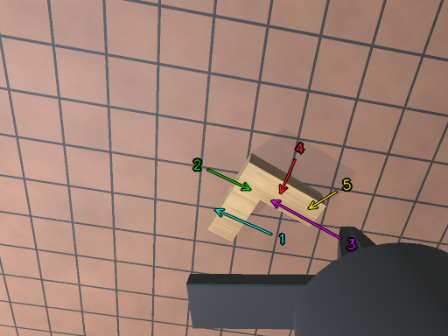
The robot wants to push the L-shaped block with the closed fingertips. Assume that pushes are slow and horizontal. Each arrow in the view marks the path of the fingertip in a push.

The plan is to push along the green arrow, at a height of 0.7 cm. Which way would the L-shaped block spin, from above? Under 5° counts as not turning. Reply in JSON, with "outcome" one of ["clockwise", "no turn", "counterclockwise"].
{"outcome": "no turn"}
